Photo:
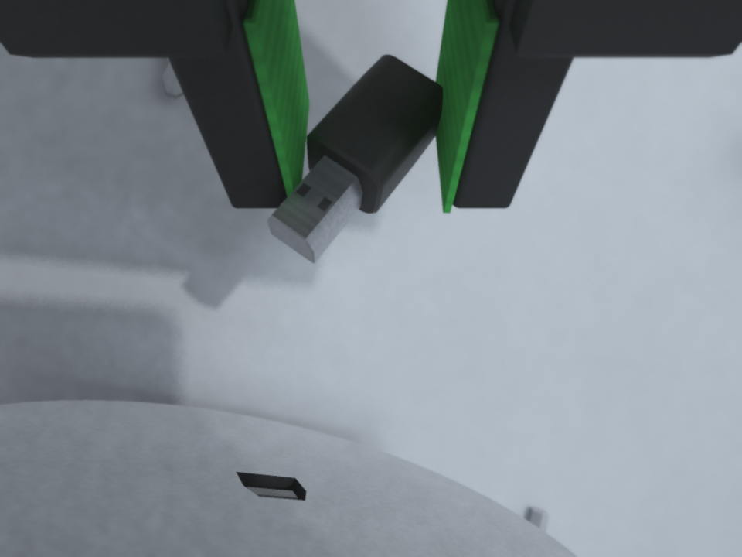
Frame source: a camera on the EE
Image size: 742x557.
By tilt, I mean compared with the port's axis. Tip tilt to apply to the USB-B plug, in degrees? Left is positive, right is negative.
-22°

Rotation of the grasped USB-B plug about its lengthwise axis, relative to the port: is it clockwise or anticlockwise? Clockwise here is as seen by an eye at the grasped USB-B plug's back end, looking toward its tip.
clockwise

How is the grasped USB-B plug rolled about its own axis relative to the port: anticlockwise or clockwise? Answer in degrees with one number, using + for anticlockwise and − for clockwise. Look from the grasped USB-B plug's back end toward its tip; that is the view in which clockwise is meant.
-27

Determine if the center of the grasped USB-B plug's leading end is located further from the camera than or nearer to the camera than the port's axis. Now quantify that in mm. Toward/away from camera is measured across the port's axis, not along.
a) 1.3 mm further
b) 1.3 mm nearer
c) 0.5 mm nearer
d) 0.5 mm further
b

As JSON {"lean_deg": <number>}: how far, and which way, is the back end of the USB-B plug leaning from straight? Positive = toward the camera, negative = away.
{"lean_deg": -7}

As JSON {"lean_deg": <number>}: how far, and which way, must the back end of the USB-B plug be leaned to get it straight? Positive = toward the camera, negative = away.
{"lean_deg": 7}
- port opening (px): (274, 486)
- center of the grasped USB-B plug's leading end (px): (289, 239)
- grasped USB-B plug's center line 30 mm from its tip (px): (408, 99)
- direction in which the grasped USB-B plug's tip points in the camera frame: [-0.57, 0.76, -0.31]
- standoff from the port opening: 32.1 mm
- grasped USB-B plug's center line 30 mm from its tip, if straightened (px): (345, 48)
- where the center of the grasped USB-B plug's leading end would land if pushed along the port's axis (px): (219, 478)
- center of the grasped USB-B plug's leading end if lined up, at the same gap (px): (337, 254)
